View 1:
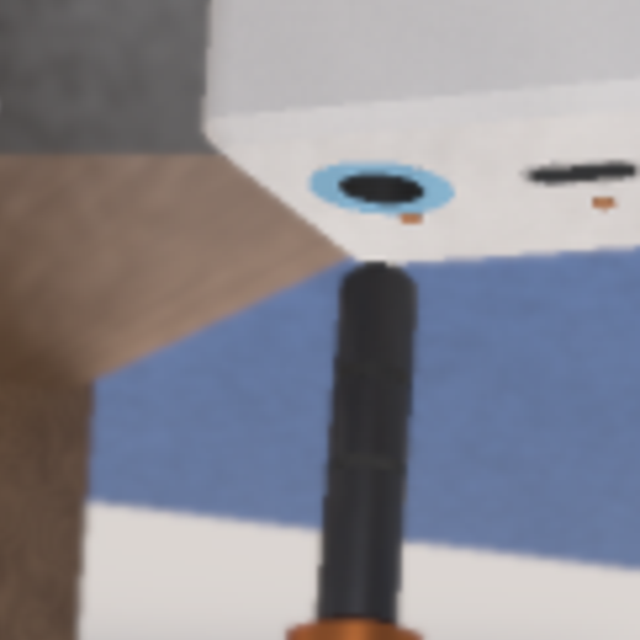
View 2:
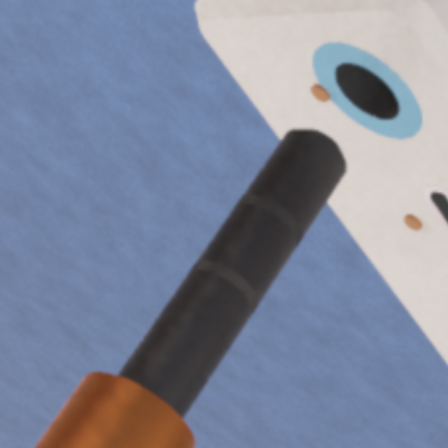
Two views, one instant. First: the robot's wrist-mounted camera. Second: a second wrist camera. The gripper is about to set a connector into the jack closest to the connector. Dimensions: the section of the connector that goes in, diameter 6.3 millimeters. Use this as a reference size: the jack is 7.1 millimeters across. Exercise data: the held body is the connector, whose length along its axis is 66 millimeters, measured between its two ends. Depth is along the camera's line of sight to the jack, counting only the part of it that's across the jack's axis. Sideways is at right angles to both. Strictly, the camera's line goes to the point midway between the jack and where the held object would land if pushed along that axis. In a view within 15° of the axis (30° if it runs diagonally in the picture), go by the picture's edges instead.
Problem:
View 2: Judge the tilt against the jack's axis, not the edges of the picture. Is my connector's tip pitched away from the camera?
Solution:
Yes.
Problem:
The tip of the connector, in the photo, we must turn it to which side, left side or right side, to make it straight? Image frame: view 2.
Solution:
right
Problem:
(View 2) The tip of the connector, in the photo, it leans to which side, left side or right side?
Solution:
left
